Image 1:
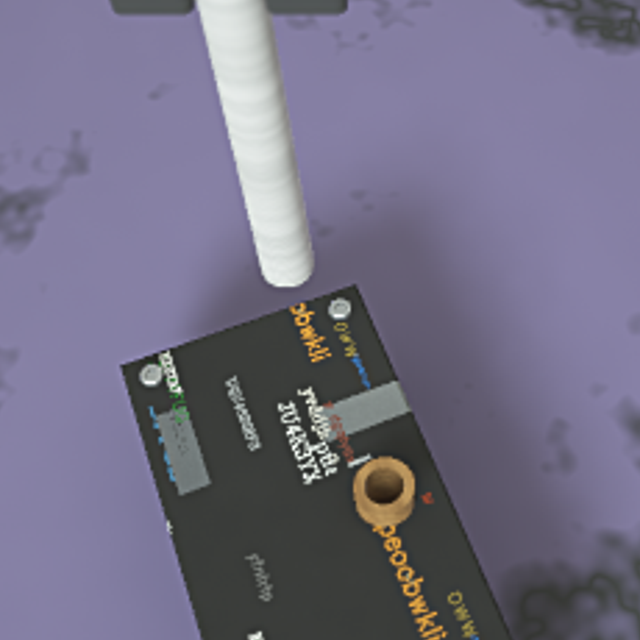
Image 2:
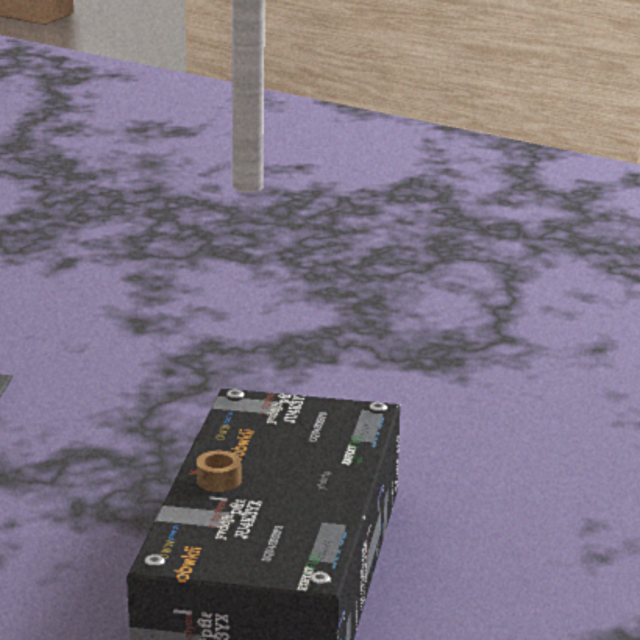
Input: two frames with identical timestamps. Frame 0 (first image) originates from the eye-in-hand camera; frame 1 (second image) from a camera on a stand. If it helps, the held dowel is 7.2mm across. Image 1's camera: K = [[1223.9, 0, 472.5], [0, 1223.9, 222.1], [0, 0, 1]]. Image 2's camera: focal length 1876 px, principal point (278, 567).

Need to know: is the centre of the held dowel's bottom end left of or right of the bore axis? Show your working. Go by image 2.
Bottom at (247, 187), bore at (218, 461)
Gap along the axis ≈ 75.5 mm
Pushed straight in, it lands at (250, 471)
Its miss has a component of 32.1 px right
Scale that way ≈ 3.92 px/mm
Offset = 32.1 / 3.92 = 8.2 mm
Answer: right
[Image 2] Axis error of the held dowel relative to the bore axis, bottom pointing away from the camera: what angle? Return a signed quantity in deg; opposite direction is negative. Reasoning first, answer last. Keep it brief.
Bottom at (247, 187)
30 mm back along its center line: (248, 58)
If it were straight, that would be at (246, 59)
The difference has a component of 1.0 px away from the camera
At about 1.35 px/mm, that's 1.0 / 1.35 = 0.7 mm
Its back end leans asin(0.7 / 30) = 1° that way, so its bottom points toward the camera
Answer: -1
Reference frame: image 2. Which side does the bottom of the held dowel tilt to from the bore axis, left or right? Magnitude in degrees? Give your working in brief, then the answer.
Bottom at (247, 187)
30 mm back along its center line: (248, 58)
If it were straight, that would be at (246, 59)
The difference has a component of 2.1 px right
At about 4.46 px/mm, that's 2.1 / 4.46 = 0.5 mm
Its back end leans asin(0.5 / 30) = 1° that way, so its bottom points left
Answer: left, 1 degree
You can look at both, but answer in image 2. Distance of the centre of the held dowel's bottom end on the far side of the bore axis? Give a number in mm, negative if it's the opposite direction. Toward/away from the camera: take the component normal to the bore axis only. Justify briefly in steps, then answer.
Image 2: bottom at (247, 187), bore at (218, 461)
Image 1: bottom at (287, 264), bore at (384, 485)
Let g be the gap along the axis, d the offset away from image 2's camera, and s the offset to the right in image 2
s ≈ 8.2 mm
In image 2 it looks 63.5 mm out along the axis: 0.88 g + 0.48 d = 63.5
In image 1 it looks 31.0 mm out along the axis: 0.4 g - 0.81 d - 0.43 s = 31.0
Solving: g = 75.2 mm, d = -5.5 mm
Answer: -5.5
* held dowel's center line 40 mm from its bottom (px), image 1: (248, 72)
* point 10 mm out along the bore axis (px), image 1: (381, 463)
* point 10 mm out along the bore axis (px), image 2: (217, 426)
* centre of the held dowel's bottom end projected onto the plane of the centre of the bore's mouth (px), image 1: (331, 487)
